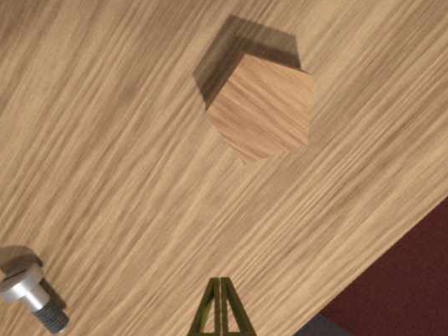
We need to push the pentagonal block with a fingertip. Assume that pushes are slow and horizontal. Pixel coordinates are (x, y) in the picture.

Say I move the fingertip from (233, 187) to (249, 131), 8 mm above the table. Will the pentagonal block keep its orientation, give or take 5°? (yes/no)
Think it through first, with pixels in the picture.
In the picture, it goes mostly up.
The center of mass is at (260, 107).
The push's line passes through the center of mass.
Pushing up, through the center of mass, slides it with almost no turn.
Answer: yes
